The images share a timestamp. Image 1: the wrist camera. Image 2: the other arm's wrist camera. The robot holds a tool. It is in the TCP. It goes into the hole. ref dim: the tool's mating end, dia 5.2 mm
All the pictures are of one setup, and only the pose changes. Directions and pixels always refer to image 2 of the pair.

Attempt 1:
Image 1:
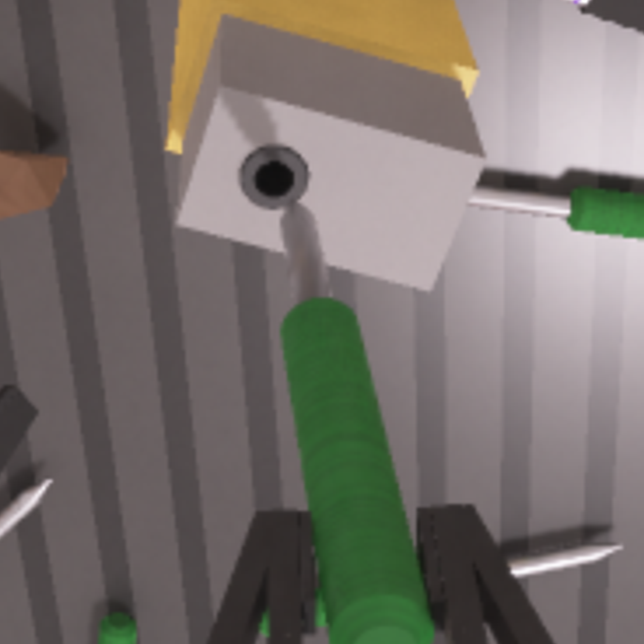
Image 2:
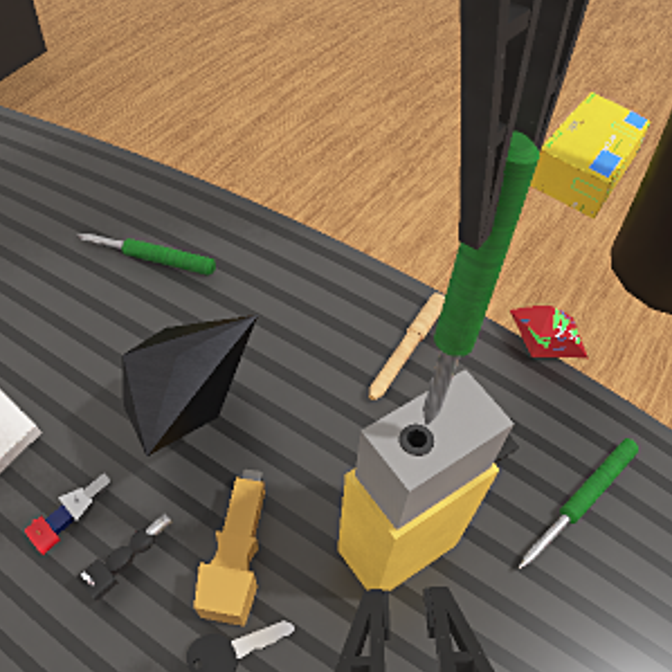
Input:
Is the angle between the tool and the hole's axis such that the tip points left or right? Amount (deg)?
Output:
Left, 1.0 deg
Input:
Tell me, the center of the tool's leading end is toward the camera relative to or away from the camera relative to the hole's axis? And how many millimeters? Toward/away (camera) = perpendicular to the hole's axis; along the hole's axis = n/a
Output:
Away, 2 mm

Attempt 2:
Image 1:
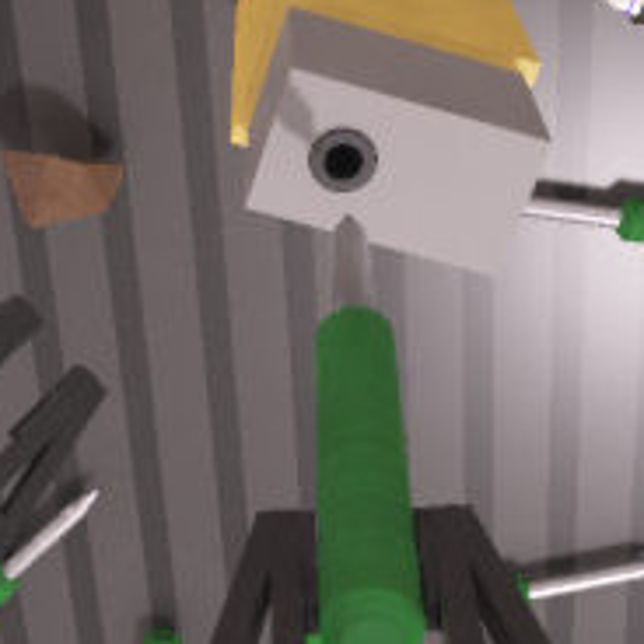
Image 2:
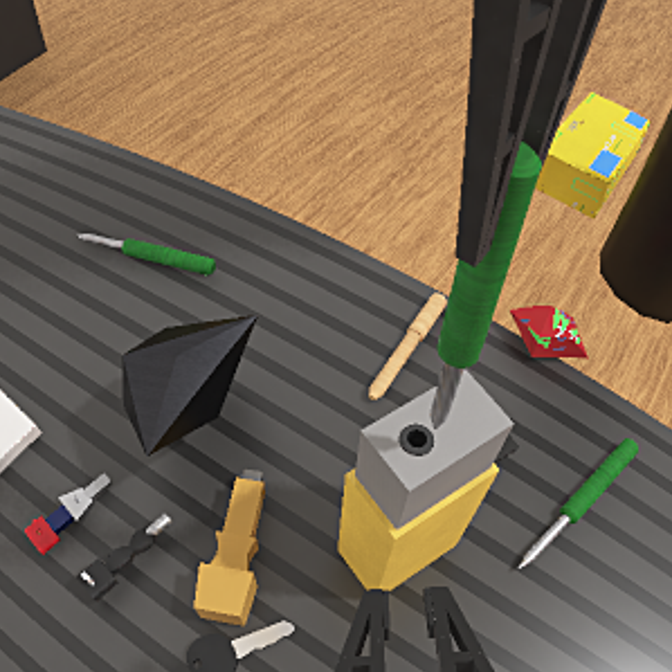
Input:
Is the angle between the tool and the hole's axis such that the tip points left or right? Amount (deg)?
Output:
Right, 0.5 deg
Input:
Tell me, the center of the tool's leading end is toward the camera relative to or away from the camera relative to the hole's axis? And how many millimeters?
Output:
Toward, 1 mm

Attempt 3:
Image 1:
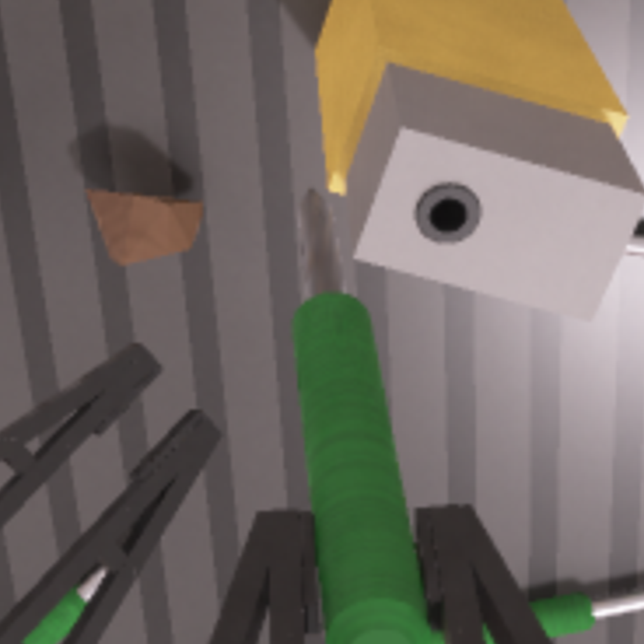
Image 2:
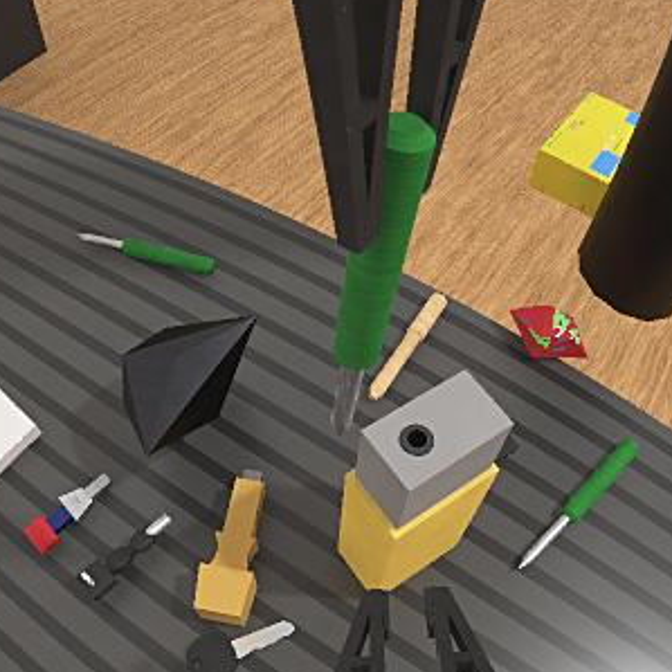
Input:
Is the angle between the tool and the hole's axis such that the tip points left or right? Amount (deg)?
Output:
Left, 3.9 deg
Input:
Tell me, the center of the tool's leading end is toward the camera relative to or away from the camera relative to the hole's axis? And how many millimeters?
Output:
Toward, 14 mm
